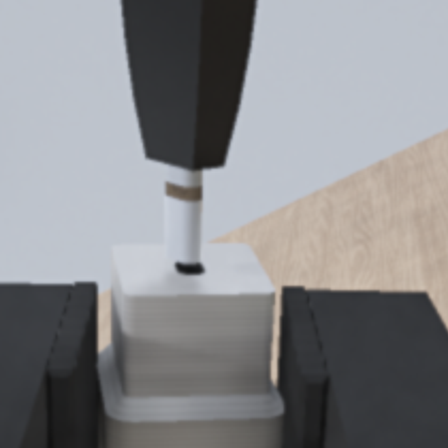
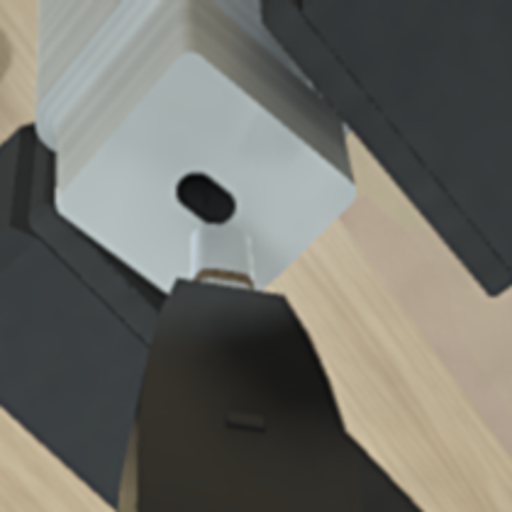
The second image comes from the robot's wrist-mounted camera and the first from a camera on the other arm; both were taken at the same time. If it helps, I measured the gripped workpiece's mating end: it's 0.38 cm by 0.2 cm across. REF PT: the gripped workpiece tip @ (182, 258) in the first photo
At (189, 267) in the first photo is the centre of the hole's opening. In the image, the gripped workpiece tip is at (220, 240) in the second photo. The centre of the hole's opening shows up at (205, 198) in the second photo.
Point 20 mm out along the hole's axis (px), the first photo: (196, 32)
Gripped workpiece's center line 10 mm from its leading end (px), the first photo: (184, 141)
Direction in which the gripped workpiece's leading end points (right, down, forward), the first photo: [-0.02, 0.91, 0.42]
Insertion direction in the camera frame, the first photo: [-0.02, 0.89, 0.45]
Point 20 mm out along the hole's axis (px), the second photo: (223, 384)
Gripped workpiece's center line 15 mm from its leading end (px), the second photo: (227, 373)
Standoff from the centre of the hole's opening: 0.0015 m
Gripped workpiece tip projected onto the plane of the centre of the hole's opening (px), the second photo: (219, 227)
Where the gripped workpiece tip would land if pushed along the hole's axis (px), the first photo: (182, 274)

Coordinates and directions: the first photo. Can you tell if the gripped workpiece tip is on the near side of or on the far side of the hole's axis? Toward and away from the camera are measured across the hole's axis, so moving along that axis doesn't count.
Near side

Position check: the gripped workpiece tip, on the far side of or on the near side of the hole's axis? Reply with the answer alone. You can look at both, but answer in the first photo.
Near side

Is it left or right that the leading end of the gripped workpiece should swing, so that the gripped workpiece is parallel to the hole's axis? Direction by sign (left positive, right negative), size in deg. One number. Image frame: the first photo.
0

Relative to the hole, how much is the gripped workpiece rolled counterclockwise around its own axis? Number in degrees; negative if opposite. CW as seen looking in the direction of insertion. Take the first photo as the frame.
30

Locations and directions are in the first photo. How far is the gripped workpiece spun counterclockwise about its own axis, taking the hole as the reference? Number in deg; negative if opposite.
30

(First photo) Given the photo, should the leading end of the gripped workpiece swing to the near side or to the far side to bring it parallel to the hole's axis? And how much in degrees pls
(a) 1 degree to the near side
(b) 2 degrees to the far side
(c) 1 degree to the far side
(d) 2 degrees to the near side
b
